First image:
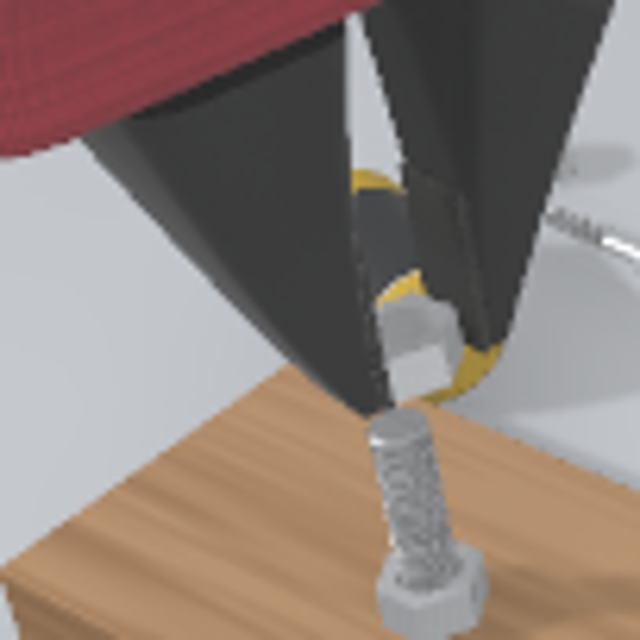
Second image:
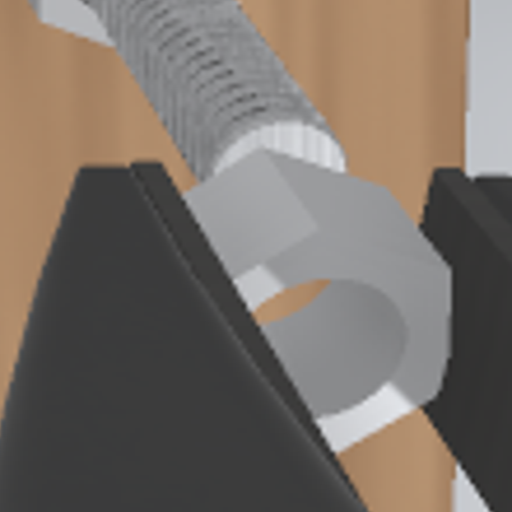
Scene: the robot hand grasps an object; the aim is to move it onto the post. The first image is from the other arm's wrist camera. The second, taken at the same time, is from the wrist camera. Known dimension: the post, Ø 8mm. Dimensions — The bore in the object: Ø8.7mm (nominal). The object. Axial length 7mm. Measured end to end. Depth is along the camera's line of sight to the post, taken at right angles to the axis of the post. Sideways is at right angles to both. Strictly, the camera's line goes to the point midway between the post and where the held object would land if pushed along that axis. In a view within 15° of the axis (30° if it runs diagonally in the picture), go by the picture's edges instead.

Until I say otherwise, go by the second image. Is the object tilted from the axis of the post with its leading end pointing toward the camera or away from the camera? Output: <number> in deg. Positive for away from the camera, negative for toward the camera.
-2

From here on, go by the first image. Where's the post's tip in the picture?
(397, 424)

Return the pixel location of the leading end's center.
(410, 369)

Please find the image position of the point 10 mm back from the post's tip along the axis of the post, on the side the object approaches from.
(384, 361)

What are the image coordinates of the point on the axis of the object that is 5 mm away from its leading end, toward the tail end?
(401, 338)

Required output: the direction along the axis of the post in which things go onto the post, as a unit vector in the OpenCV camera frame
[0.06, 0.86, 0.51]

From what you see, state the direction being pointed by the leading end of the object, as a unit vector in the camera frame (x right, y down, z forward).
[0.11, 0.85, 0.52]

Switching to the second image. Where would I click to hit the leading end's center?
(258, 259)

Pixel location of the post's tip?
(278, 178)

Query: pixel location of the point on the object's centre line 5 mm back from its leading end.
(300, 325)

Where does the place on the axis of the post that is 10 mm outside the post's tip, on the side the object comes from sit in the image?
(358, 297)

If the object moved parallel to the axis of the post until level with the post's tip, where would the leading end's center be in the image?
(212, 184)

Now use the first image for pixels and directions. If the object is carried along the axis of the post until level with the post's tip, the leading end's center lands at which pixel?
(418, 410)

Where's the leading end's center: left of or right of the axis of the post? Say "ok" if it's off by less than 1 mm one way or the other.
right
